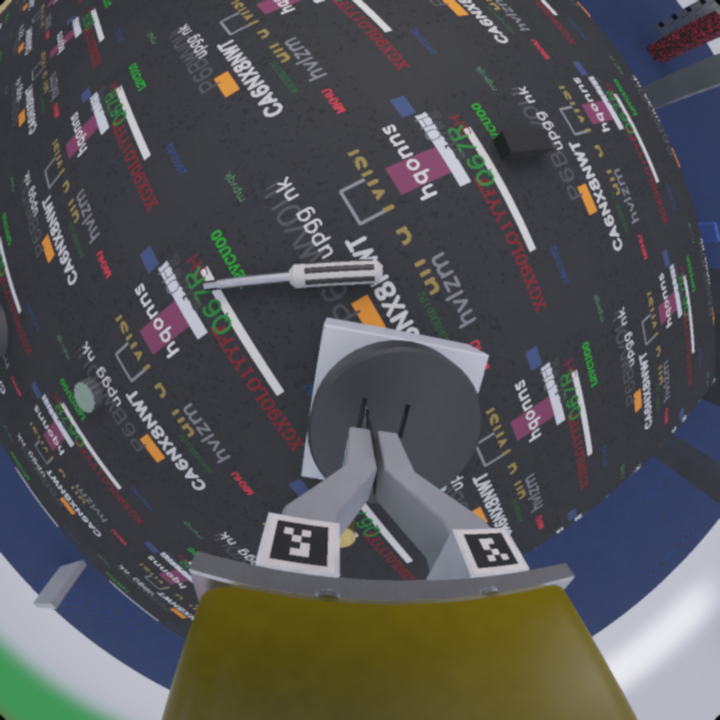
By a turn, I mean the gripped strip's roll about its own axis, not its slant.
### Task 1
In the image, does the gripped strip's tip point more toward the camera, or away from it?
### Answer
away
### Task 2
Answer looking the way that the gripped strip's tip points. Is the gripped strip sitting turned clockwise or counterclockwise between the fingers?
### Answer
counterclockwise
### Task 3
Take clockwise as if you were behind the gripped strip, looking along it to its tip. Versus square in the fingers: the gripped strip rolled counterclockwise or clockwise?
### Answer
counterclockwise
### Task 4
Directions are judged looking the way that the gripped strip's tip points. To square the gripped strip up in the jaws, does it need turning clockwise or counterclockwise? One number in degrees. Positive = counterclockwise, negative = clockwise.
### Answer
-9
